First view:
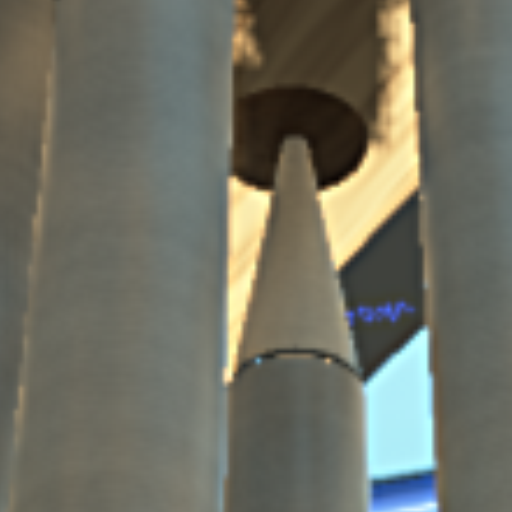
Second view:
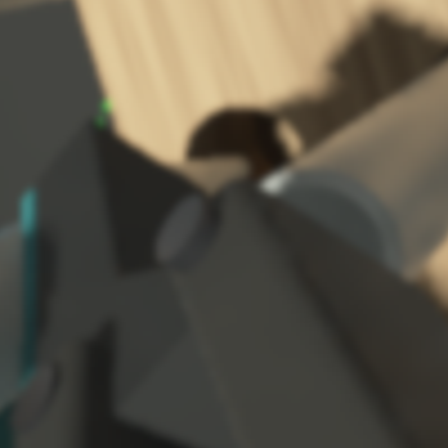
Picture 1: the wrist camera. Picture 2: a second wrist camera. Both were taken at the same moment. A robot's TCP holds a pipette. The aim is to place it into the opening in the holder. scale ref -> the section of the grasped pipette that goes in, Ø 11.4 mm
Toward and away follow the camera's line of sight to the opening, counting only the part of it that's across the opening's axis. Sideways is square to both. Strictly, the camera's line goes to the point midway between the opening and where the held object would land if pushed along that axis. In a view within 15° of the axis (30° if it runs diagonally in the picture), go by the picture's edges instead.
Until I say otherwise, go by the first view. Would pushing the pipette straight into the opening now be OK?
Yes. It's lined up and straight, so guide it straight in.
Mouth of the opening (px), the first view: (291, 142)
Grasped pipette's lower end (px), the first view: (294, 144)
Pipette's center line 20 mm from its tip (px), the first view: (295, 310)
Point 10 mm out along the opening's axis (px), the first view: (291, 223)
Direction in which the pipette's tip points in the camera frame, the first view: [-0.02, -0.82, 0.57]
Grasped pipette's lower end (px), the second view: (240, 168)
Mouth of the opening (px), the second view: (242, 167)
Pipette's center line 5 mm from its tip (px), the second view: (227, 176)
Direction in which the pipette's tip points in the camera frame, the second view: [0.37, -0.13, 0.92]
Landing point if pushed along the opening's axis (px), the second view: (240, 168)
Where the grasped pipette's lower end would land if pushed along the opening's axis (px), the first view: (294, 143)
